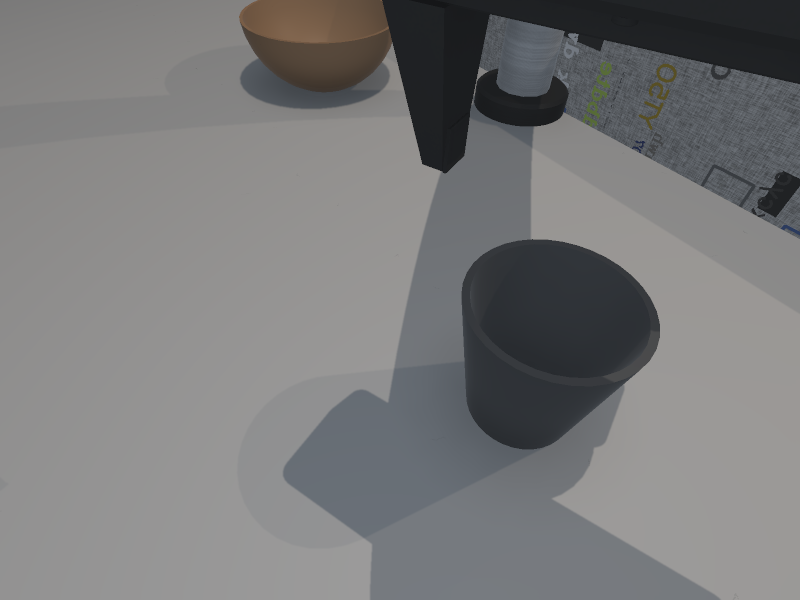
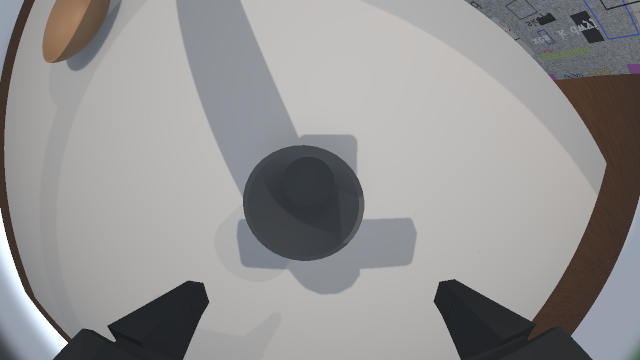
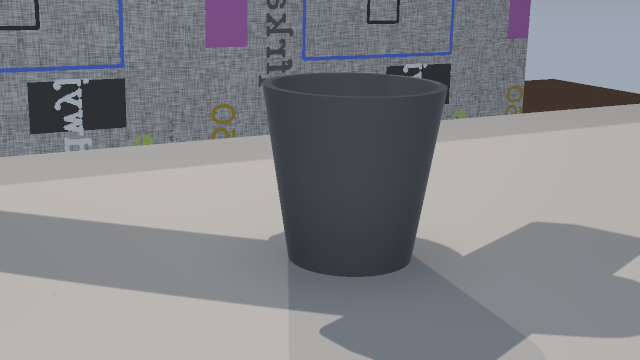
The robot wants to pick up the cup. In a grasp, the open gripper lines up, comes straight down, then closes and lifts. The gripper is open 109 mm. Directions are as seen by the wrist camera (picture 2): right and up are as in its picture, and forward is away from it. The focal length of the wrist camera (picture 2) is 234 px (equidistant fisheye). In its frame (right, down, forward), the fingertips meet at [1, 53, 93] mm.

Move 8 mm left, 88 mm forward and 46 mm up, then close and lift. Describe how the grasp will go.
It's held firmly, and lifts cleanly.

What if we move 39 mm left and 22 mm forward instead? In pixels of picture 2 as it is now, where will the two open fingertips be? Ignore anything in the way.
[168, 267] and [350, 280]
